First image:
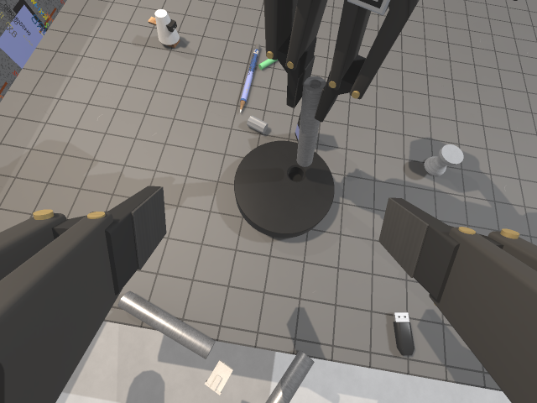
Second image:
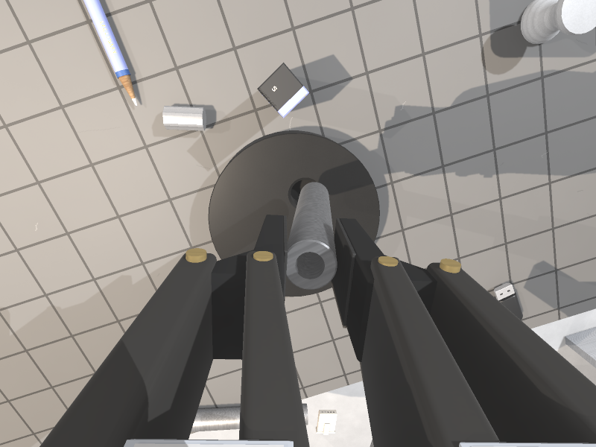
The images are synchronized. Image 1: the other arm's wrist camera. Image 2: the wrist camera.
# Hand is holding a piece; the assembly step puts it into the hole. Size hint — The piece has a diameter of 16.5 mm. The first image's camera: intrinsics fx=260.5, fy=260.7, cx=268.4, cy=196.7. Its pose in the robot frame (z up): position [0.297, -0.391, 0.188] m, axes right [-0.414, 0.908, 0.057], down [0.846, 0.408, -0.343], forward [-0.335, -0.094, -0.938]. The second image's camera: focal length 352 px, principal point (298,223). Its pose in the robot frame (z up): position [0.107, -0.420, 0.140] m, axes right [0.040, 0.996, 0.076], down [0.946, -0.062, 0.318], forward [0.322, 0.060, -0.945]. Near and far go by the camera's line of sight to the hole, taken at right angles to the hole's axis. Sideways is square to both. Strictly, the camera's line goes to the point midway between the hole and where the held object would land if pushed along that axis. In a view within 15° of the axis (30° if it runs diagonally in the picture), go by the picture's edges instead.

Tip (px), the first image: (304,160)
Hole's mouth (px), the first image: (296,173)
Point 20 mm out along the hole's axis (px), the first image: (299,165)
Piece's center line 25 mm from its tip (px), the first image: (306,145)
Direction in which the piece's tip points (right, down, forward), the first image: [0.05, 0.43, 0.90]
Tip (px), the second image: (314,196)
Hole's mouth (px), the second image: (305,194)
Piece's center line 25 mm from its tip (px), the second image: (313,207)
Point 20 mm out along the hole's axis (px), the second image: (308,202)
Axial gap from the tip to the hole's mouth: 25.9 mm
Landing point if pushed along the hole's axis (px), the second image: (309,186)
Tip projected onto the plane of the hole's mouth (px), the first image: (300,170)
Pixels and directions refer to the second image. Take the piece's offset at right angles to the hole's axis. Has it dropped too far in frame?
No
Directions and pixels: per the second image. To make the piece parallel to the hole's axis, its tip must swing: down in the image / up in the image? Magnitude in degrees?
2° up
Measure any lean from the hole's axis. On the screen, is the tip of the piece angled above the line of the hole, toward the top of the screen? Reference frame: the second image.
No
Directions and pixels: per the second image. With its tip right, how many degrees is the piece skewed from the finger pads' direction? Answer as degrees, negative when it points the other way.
+6
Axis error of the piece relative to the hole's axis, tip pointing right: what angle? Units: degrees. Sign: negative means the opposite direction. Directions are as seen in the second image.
+8
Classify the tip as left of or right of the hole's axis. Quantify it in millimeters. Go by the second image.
2.7 mm right
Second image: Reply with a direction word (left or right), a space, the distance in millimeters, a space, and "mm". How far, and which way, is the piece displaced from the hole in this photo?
right 2.7 mm
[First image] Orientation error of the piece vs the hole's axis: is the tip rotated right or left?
Right
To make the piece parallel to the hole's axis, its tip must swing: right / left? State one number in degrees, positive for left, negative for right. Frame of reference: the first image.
+7
